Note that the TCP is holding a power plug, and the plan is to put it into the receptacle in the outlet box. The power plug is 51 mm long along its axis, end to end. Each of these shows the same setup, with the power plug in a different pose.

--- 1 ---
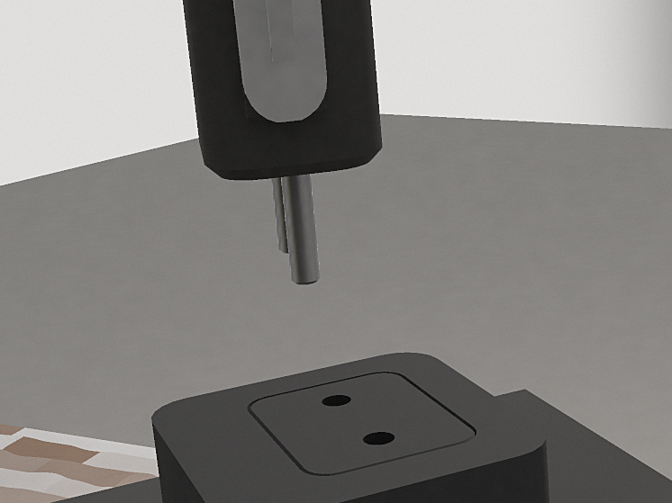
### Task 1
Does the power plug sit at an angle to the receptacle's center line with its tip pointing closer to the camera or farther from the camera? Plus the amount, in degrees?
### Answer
0 degrees
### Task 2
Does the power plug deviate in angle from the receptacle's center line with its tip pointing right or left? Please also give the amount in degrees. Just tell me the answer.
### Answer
0 degrees

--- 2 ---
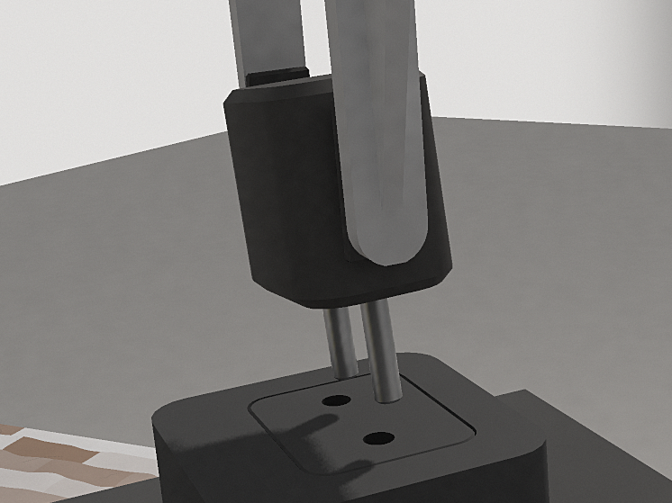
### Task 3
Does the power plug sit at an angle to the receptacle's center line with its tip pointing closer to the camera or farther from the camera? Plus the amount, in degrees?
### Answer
Closer, 6 degrees
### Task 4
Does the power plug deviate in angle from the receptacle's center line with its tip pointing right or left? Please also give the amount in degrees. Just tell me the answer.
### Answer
Right, 4 degrees

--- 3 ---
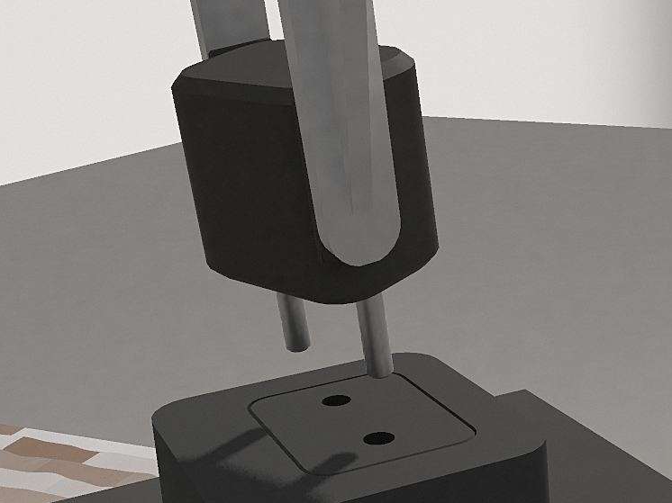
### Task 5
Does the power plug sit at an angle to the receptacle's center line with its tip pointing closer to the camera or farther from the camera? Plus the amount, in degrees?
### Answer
Farther, 7 degrees
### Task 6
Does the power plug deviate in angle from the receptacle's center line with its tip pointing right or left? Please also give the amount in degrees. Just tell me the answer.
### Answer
Right, 4 degrees

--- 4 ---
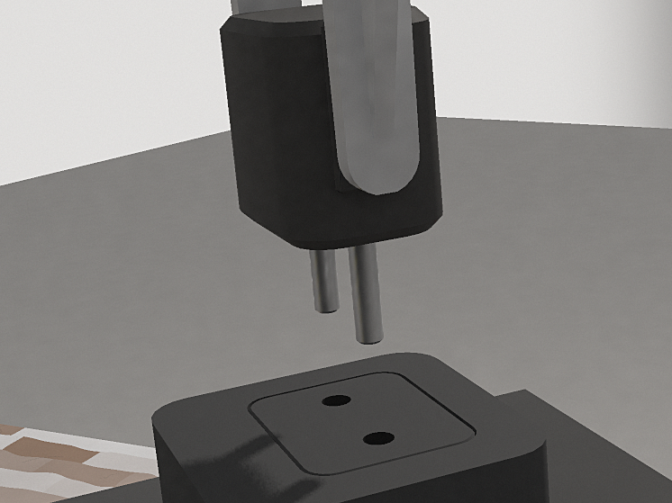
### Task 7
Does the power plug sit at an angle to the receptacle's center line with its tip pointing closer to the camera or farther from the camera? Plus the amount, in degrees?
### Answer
0 degrees
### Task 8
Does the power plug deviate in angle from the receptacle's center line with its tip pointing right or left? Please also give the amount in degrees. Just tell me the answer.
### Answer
0 degrees
